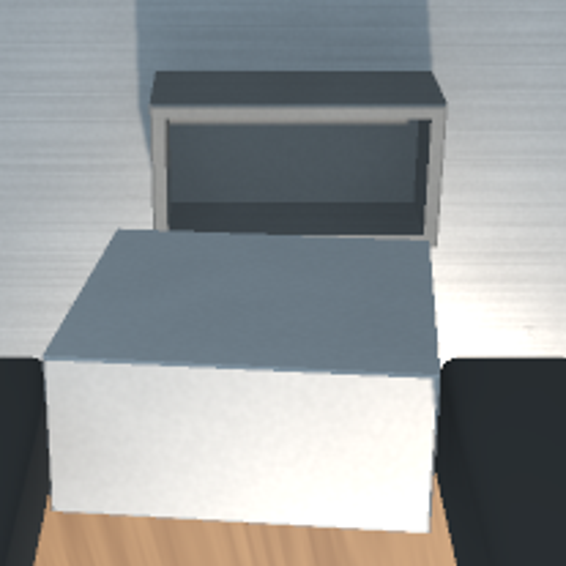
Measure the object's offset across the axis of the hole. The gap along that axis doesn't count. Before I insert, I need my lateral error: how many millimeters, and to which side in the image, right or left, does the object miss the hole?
4.7 mm, left

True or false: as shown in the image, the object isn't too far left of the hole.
False

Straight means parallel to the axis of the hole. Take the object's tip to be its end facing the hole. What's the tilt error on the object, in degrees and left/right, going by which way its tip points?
5.7° right

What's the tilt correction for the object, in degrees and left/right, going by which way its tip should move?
5.7° left

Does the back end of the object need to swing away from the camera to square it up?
Yes
